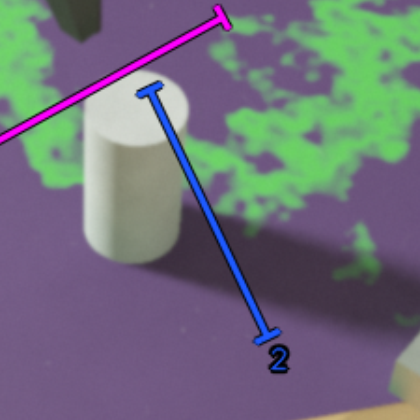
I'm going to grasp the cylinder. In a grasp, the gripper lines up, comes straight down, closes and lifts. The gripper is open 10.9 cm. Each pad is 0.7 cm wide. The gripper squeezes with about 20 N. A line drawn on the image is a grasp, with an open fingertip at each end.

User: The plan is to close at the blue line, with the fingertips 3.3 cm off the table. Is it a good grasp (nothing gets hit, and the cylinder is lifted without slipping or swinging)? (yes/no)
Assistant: no
